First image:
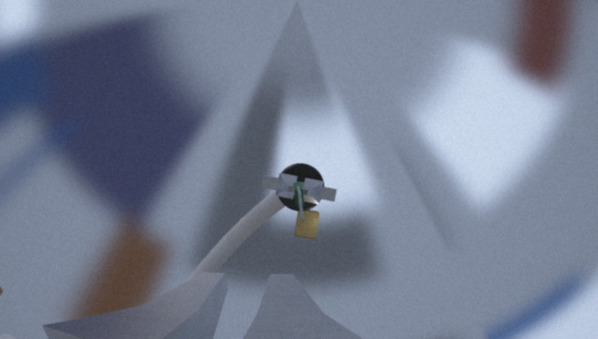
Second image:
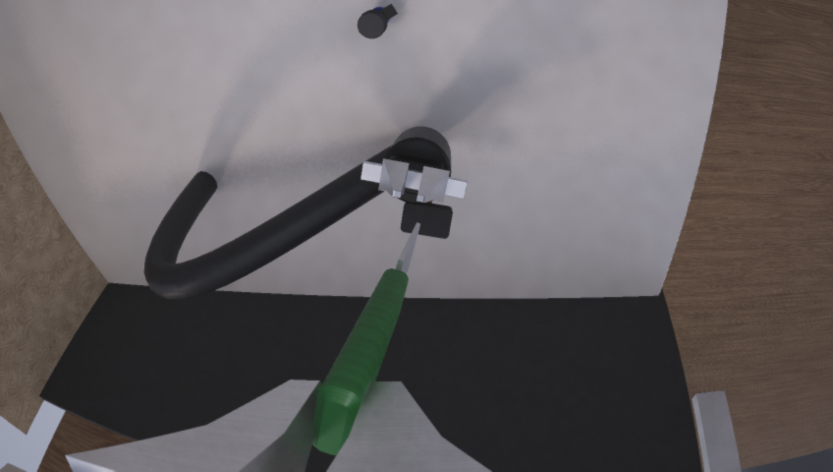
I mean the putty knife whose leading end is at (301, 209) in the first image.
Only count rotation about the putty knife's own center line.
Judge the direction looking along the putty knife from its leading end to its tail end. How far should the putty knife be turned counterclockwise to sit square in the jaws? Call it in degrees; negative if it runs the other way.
-16.9

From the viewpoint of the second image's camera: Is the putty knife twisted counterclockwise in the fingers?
no

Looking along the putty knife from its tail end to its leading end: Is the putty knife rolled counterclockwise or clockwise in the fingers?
clockwise
